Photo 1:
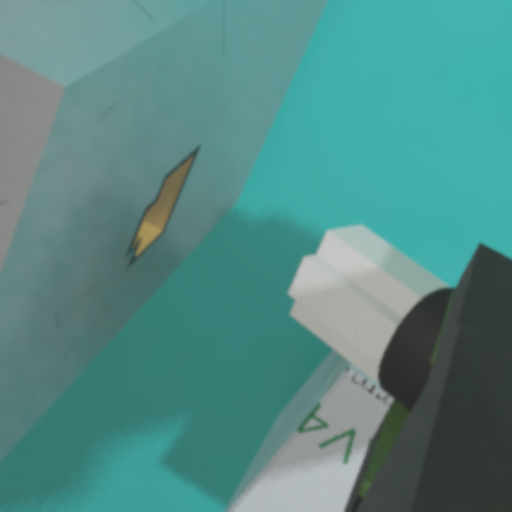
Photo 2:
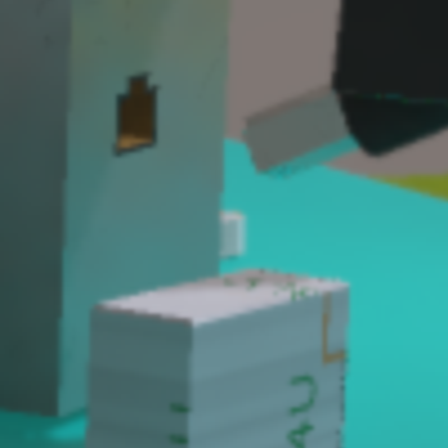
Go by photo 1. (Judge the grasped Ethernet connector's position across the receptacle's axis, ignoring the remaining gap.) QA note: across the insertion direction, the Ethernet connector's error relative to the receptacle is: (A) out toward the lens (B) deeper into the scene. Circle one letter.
B
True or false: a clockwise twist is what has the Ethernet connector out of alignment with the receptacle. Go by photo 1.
True
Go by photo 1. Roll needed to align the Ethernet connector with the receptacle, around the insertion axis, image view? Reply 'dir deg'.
ccw 11
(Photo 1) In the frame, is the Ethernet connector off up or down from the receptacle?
up
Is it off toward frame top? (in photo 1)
Yes
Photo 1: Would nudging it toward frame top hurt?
Yes
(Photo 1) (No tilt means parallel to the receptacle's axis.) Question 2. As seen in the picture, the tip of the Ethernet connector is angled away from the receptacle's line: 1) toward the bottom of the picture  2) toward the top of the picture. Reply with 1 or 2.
2
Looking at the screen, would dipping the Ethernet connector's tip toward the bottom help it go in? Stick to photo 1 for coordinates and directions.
Yes
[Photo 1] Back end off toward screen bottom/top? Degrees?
Toward screen bottom, 9°
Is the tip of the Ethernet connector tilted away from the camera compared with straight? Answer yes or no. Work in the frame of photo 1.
yes
